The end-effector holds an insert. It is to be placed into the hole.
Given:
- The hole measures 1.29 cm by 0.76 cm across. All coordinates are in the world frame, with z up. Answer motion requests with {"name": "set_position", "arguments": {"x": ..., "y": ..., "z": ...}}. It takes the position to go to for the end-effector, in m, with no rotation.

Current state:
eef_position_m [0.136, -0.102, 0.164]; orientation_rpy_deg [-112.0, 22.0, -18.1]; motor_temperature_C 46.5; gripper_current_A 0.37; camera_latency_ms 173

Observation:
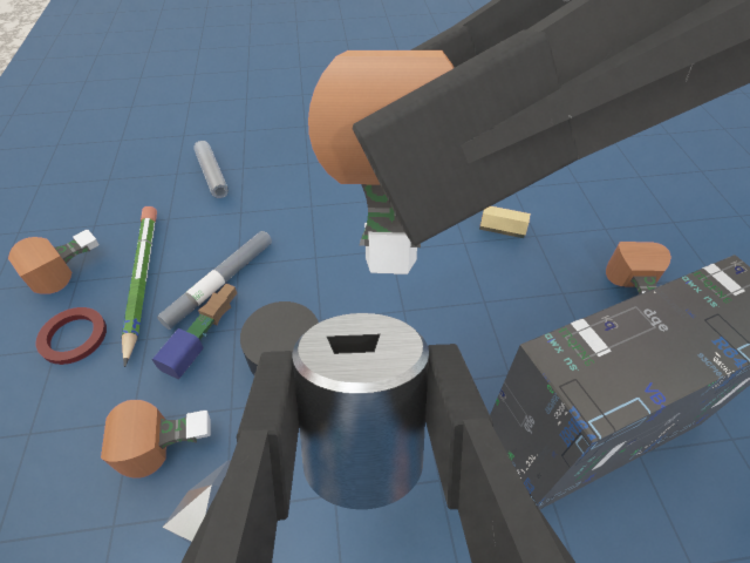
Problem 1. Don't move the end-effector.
{"name": "set_position", "arguments": {"x": 0.136, "y": -0.102, "z": 0.164}}
